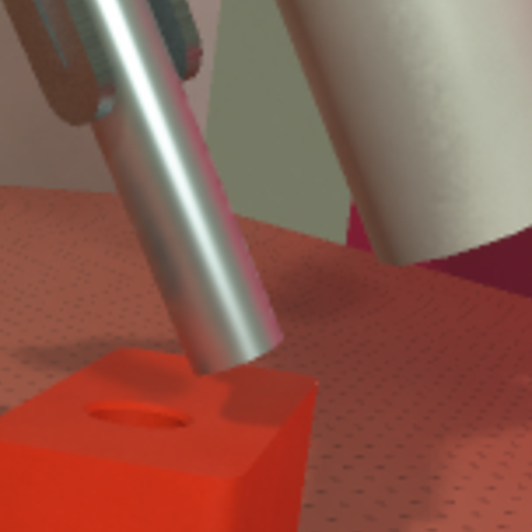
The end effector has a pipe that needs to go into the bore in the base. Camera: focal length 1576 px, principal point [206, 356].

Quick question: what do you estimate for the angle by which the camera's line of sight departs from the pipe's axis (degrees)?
79 deg
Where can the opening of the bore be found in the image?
[138, 414]
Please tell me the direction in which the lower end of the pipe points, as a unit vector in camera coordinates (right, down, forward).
[0.38, 0.91, 0.18]
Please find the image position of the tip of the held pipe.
[238, 355]
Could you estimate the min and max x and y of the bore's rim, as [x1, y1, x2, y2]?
[89, 402, 187, 426]
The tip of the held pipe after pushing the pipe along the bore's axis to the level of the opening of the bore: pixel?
[229, 424]
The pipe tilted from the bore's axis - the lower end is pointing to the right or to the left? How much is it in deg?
Right, 29 deg
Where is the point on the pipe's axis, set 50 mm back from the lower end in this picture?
[108, 36]
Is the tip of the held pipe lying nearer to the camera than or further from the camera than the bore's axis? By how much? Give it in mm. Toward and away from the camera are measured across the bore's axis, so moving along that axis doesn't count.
Hard to tell from this view: somewhere between 1.0 mm nearer and 9.0 mm further. I'd look again from closer, or from another side.
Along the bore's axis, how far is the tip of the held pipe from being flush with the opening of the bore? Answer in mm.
10.6 mm
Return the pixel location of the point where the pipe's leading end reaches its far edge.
[237, 345]
